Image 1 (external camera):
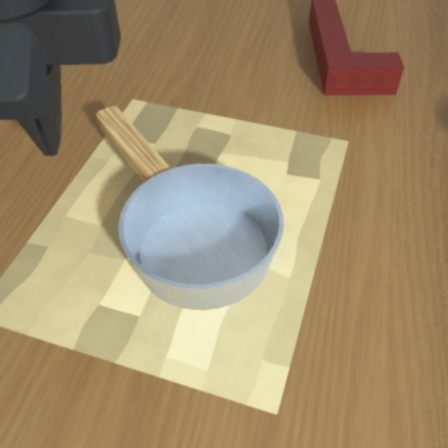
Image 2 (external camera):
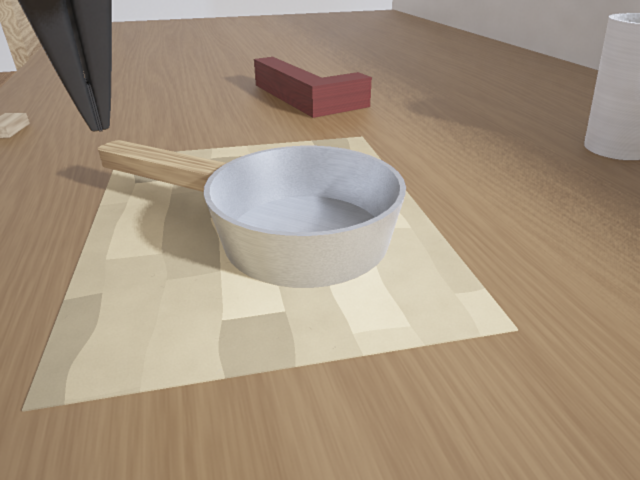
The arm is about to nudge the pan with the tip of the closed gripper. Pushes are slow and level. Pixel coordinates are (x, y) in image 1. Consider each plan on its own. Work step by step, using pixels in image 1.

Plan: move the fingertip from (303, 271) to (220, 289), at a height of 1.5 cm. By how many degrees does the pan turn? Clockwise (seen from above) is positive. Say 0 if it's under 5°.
Center of mass: (196, 233)
Looking along the push, its line passes 5.8 cm left of the center of mass.
Pushing on the left turns it clockwise.
Answer: 31

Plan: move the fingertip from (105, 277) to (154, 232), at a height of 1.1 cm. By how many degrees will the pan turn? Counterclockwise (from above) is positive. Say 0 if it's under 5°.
Center of mass: (196, 233)
Looking along the push, its line passes 3.1 cm left of the center of mass.
Pushing on the left turns it clockwise.
Answer: -22
